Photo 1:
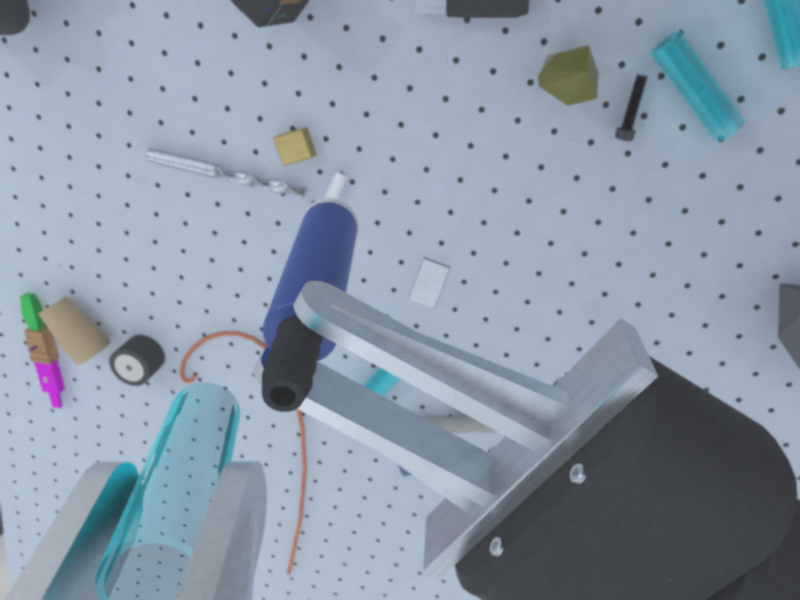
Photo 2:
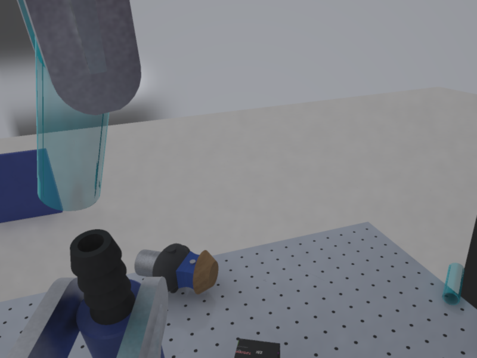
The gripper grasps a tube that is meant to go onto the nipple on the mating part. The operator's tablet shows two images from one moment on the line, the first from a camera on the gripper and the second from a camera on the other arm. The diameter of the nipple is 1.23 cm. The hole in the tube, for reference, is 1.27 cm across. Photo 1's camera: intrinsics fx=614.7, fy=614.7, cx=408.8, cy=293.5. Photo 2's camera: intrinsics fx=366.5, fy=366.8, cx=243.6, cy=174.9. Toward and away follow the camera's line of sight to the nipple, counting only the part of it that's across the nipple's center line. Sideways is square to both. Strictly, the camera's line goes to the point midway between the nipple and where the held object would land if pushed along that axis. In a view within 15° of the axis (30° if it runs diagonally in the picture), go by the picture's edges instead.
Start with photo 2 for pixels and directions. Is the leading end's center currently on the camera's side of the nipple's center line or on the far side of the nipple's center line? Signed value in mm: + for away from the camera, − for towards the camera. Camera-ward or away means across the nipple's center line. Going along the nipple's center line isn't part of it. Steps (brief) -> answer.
Photo 2: leading end at (70, 192), nipple at (90, 242)
Photo 1: leading end at (205, 413), nipple at (282, 396)
Let g be the gap along the axis, d the offset away from photo 2's camera, and s the offset to the right in photo 2
s ≈ -0.6 mm
In photo 2 it looks 14.5 mm out along the axis: 0.76 g + 0.65 d = 14.5
In photo 1 it looks -15.4 mm across the axis (right is positive): -0.95 d - 0.3 s = -15.4
Solving: g = 5.1 mm, d = 16.4 mm
Answer: 16.4

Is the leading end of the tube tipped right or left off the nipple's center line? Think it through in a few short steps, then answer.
Leading end at (70, 192)
20 mm back along its center line: (73, 128)
If it were straight, that would be at (45, 124)
The difference has a component of 24.4 px right
At about 4.66 px/mm, that's 24.4 / 4.66 = 5.2 mm
Its tail end leans asin(5.2 / 20) = 15° that way, so its leading end points left
Answer: left

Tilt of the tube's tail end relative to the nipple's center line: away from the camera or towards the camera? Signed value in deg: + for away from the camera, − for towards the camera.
-11
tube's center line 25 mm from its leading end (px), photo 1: (186, 474)
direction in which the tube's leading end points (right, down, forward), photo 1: [-0.17, -0.27, 0.95]
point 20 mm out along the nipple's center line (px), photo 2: (66, 175)
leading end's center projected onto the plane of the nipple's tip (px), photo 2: (75, 207)
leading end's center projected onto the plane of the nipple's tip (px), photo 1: (212, 397)

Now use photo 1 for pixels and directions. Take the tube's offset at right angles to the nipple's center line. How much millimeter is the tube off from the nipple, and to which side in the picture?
14.9 mm to the left

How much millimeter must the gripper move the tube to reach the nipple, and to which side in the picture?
14.9 mm to the right
